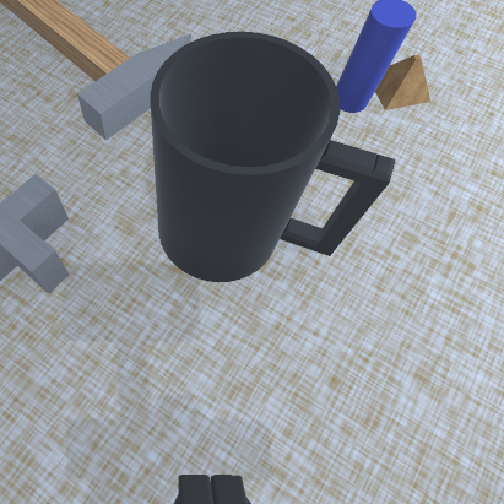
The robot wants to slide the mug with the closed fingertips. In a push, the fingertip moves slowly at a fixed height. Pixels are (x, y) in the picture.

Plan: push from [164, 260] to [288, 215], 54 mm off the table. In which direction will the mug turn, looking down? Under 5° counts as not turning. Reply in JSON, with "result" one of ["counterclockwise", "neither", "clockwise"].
{"result": "counterclockwise"}
